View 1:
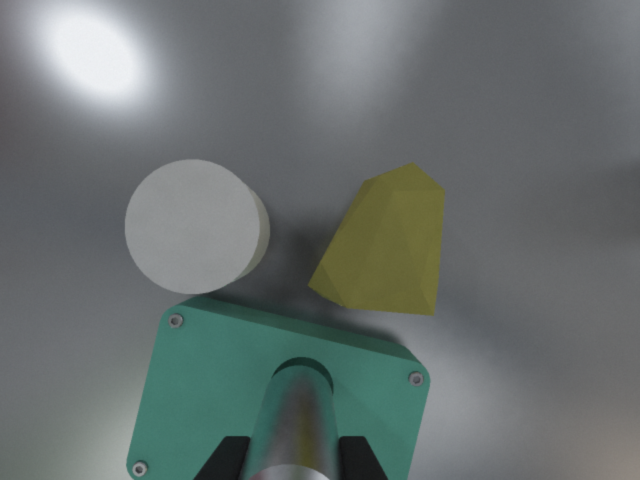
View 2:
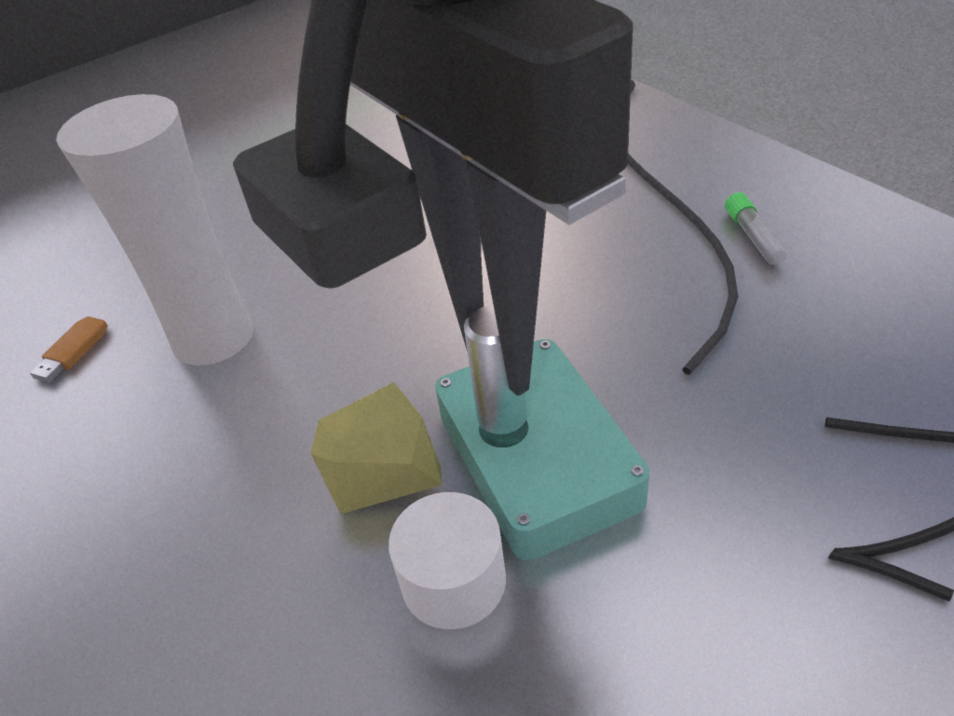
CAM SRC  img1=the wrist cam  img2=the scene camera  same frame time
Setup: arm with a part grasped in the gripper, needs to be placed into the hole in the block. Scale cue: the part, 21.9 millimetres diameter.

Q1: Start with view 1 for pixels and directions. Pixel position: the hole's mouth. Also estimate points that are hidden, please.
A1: (301, 388)

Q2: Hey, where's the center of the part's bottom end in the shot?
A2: (298, 397)

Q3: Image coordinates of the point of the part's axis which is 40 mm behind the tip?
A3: (292, 473)

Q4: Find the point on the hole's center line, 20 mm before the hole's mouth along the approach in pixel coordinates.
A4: (299, 415)

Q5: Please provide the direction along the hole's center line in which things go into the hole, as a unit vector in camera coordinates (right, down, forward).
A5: [0.00, 0.00, 1.00]

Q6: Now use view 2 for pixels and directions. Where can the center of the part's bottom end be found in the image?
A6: (502, 417)

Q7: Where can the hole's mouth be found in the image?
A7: (503, 428)

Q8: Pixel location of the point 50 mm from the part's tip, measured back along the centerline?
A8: (493, 334)

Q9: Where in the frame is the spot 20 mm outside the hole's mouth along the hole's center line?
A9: (500, 397)

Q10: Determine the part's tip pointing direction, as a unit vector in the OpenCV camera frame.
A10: [0.10, 0.70, 0.70]

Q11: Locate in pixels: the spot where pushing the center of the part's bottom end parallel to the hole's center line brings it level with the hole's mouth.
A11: (503, 429)

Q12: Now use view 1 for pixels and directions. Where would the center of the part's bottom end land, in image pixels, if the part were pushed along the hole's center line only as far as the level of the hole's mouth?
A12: (299, 387)
